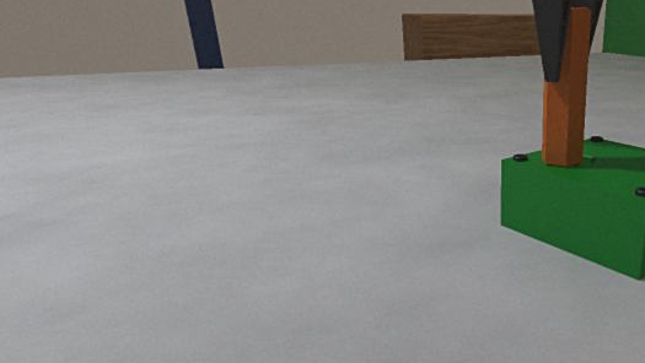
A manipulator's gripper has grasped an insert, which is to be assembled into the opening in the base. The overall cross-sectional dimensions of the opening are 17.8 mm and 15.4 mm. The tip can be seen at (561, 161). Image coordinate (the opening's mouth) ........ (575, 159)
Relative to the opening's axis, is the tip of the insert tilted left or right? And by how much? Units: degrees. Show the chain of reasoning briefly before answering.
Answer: Tip at (561, 161)
30 mm back along its center line: (564, 85)
If it were straight, that would be at (566, 85)
The difference has a component of 1.2 px left
At about 2.64 px/mm, that's 1.2 / 2.64 = 0.5 mm
Its upper end leans asin(0.5 / 30) = 1° that way, so its tip points right
Final answer: right, 1°
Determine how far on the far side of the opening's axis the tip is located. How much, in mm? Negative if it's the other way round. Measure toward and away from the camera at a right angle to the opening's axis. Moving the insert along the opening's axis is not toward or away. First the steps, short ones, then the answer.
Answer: Tip at (561, 161), opening at (575, 159)
Gap along the axis ≈ 0.4 mm
Pushed straight in, it lands at (561, 162)
Its miss has a component of 4.2 px closer to the camera
Scale that way ≈ 0.64 px/mm
Offset = 4.2 / 0.64 = 6.6 mm
Final answer: -6.6
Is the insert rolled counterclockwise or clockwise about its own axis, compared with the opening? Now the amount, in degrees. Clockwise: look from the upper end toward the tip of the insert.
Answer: counterclockwise, 22°
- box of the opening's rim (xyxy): [555, 154, 594, 164]
